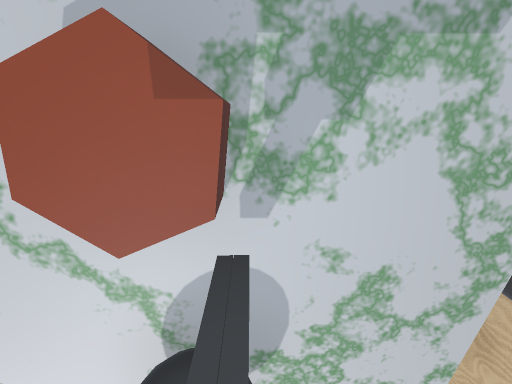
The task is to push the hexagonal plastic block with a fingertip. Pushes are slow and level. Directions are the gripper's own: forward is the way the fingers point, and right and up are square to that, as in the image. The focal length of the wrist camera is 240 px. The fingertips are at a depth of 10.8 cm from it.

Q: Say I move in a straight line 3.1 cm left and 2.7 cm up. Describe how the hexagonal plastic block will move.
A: It slides, and turns clockwise by about 10° (seen from above).

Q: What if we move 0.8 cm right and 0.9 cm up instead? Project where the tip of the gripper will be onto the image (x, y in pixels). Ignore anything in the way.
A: (250, 248)

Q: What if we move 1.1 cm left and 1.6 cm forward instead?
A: (213, 248)

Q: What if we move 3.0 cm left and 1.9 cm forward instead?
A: (178, 244)
